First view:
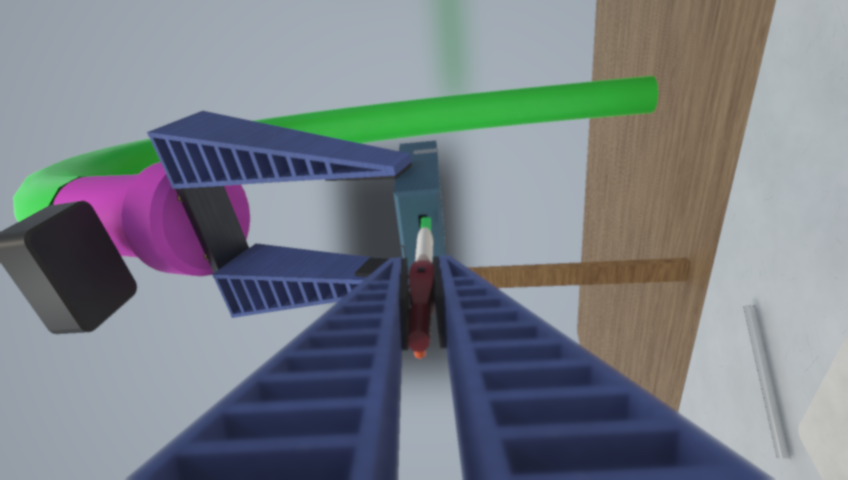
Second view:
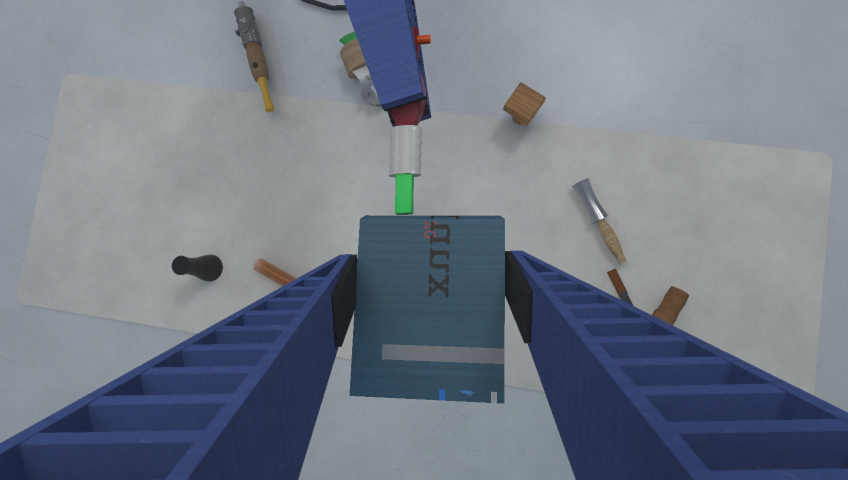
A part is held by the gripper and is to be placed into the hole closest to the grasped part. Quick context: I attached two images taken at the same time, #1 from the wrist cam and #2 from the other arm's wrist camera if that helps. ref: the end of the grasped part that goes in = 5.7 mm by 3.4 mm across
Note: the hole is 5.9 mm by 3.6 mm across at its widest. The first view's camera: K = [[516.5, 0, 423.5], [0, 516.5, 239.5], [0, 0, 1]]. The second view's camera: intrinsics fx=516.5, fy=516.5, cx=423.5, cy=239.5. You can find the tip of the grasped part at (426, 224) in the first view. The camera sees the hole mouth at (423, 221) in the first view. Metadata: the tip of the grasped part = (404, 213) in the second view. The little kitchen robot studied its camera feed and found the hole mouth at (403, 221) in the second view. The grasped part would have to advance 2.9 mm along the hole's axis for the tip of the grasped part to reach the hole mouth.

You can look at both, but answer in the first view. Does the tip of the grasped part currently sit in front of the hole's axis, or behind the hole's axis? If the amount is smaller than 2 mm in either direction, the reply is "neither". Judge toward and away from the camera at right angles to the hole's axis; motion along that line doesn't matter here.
neither
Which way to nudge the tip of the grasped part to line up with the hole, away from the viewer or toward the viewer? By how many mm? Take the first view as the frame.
0.4 mm away
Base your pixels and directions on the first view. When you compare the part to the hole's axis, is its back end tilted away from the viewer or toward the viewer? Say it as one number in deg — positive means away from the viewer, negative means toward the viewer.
-0.5
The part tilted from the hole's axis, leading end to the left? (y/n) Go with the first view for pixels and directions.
no
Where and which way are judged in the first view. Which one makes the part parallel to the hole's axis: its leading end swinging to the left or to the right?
left
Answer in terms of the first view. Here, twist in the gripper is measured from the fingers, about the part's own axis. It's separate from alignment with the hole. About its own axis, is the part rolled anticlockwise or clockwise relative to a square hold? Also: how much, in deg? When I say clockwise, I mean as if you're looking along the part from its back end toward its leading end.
0.0 deg
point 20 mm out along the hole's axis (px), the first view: (423, 249)
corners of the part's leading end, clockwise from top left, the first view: (421, 217), (430, 217), (431, 231), (422, 231)
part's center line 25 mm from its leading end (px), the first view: (424, 259)
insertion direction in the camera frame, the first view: [0.00, -0.50, 0.87]
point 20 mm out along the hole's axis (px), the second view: (406, 162)
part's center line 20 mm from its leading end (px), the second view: (405, 155)
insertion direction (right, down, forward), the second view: [-0.03, 0.98, -0.19]
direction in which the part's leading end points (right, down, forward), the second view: [-0.02, 0.99, -0.16]
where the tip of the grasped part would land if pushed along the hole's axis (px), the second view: (403, 222)
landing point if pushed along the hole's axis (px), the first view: (426, 220)
